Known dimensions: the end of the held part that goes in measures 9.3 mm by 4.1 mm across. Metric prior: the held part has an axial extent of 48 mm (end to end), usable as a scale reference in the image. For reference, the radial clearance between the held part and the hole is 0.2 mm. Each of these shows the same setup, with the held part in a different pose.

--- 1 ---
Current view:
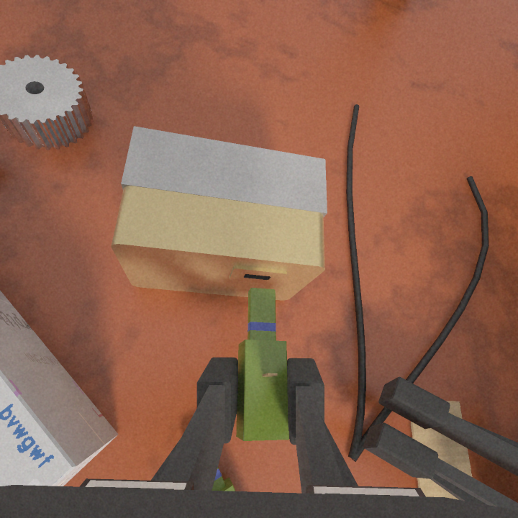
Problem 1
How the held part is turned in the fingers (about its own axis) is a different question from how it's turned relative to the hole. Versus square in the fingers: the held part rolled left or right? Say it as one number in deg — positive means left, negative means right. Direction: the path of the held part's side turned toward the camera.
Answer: -16.3

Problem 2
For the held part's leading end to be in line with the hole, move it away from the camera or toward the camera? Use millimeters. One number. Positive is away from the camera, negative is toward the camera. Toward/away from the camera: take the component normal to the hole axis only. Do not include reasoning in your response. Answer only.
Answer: 4

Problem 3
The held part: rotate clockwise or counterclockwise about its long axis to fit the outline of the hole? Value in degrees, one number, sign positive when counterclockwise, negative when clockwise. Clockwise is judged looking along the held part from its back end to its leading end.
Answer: 2.4

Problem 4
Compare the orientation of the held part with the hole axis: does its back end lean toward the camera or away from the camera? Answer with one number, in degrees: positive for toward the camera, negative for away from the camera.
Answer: 1.2
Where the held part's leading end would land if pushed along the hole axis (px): (262, 273)
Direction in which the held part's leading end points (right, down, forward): [0.00, -0.93, 0.38]

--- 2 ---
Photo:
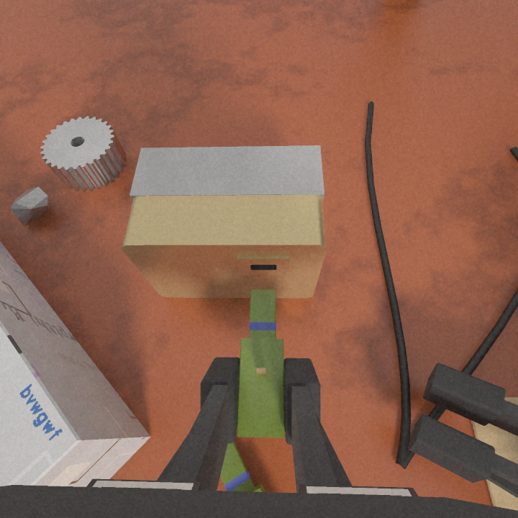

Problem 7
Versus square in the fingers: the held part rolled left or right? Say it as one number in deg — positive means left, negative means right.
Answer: 0.0

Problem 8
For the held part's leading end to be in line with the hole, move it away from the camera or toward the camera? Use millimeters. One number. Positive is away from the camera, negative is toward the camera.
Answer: 0

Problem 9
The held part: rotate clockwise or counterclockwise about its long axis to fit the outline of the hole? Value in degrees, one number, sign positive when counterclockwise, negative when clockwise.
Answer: 0.0

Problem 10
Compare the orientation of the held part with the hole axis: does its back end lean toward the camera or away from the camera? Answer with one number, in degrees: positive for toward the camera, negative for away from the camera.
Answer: 0.0
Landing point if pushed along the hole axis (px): (263, 267)
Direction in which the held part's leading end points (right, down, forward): [0.02, -0.89, 0.46]

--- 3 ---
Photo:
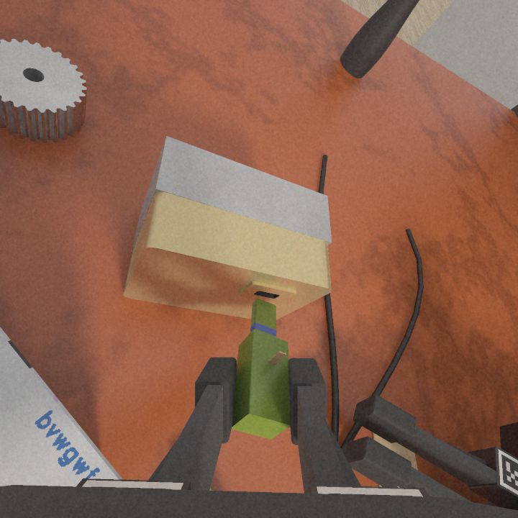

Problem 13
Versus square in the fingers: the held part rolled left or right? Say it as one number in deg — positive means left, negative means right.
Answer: -30.5

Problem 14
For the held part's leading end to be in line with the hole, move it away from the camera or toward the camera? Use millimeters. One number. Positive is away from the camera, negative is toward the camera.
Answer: -2

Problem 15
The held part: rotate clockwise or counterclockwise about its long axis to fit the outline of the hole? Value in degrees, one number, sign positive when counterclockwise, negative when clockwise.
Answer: 1.0

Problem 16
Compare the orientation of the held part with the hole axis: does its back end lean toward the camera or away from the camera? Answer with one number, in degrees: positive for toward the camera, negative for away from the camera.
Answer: 21.9
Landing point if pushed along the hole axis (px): (264, 296)
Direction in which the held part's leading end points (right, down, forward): [0.04, -0.66, 0.75]

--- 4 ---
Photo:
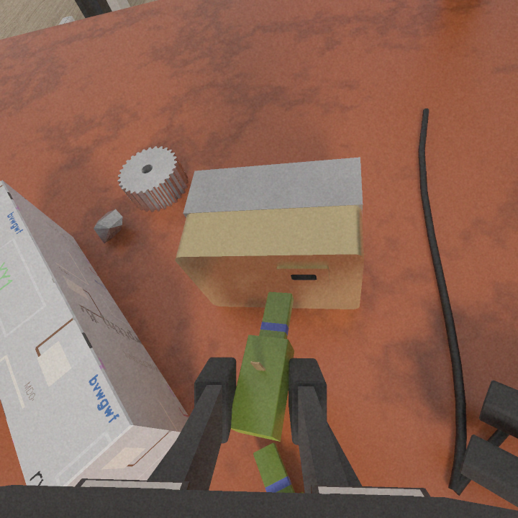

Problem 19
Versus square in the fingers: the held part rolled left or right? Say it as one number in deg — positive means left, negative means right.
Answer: 13.5

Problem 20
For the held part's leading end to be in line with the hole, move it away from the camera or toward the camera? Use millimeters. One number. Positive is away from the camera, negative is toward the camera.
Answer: 4

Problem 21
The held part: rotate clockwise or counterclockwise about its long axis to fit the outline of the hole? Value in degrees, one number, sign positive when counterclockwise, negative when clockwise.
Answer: -3.4

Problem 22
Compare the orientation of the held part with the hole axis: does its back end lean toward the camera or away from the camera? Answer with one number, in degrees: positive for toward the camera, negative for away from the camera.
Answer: 2.5
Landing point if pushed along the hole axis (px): (283, 271)
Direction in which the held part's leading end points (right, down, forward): [0.21, -0.84, 0.51]

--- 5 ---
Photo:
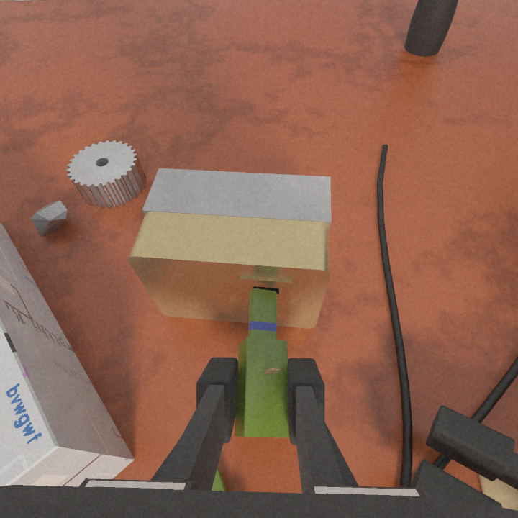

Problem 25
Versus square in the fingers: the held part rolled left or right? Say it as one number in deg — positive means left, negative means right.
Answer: -19.2

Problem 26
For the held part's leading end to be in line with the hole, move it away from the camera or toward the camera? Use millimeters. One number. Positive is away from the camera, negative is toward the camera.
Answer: 3

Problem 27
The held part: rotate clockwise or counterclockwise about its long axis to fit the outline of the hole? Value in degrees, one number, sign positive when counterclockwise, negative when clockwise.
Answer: 19.2

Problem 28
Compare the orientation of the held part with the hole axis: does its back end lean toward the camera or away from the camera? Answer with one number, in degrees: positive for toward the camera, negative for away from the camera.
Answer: -6.3
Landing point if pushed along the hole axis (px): (263, 286)
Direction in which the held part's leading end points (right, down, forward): [0.02, -0.89, 0.46]

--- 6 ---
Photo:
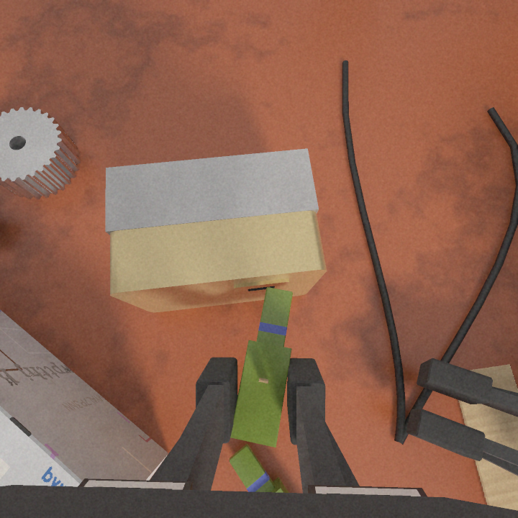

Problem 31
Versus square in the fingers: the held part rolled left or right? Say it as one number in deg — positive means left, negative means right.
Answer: -0.8

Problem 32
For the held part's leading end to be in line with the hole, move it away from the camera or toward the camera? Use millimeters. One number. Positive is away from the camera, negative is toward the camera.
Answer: 7

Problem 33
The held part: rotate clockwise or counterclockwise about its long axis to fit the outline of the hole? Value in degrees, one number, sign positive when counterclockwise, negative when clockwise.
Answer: -2.6
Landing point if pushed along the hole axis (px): (278, 282)
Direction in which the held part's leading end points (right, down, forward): [0.19, -0.95, 0.26]

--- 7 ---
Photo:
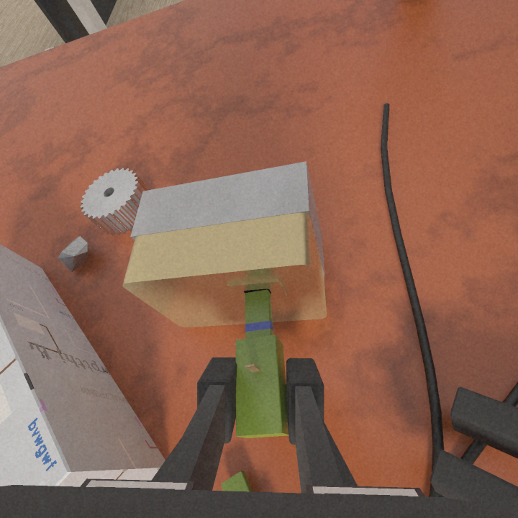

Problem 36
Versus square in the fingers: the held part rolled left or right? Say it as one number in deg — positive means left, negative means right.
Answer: 13.7

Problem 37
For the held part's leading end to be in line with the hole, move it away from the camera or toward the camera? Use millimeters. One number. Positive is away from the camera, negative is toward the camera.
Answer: 0

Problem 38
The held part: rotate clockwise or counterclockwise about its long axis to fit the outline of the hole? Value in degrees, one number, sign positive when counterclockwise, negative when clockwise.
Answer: 0.1

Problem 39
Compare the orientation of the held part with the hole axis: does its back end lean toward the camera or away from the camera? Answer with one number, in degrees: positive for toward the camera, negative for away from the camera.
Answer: 1.3
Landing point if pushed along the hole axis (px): (257, 292)
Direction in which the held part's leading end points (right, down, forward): [-0.04, -0.85, 0.52]

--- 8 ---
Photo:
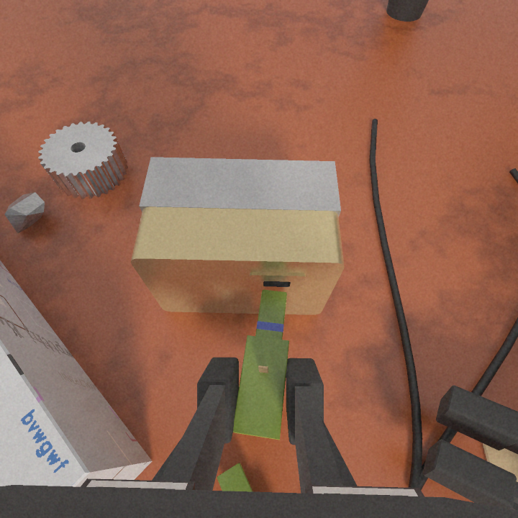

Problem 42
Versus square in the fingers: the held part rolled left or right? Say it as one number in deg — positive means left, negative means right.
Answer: 0.0

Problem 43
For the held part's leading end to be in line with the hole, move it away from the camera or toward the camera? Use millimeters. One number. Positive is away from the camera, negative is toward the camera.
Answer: -2

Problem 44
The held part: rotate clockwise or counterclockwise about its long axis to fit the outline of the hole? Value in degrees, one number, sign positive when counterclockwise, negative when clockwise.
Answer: -2.8

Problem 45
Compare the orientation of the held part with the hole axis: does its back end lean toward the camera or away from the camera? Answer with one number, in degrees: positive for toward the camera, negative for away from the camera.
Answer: 0.4
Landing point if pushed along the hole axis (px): (274, 285)
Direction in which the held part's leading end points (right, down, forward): [0.14, -0.87, 0.48]
